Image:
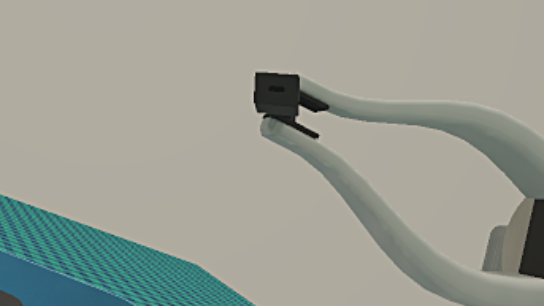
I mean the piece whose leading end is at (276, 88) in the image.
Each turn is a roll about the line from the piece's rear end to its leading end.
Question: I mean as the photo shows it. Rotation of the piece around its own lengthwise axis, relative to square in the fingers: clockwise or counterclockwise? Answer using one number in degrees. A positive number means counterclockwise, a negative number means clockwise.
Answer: 18
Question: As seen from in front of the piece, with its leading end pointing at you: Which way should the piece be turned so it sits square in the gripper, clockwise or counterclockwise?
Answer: clockwise
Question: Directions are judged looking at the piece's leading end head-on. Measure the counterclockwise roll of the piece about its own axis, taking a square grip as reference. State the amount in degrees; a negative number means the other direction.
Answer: 18
